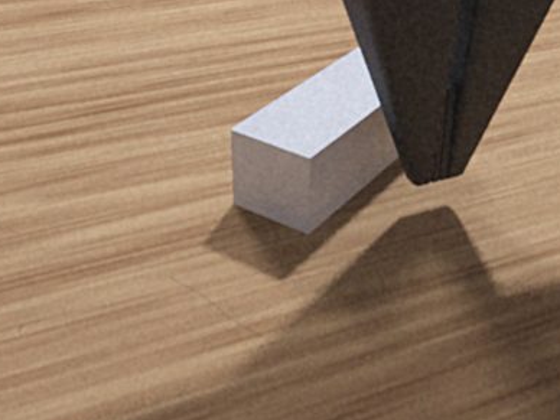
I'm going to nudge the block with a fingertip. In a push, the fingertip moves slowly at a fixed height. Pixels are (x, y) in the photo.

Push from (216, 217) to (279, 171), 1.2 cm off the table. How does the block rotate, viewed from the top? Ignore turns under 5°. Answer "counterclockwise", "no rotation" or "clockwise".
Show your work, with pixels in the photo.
In the photo, it goes mostly right.
The center of mass is at (337, 131).
The push's line passes through the center of mass.
Pushing right, through the center of mass, slides it with almost no turn.
Answer: no rotation
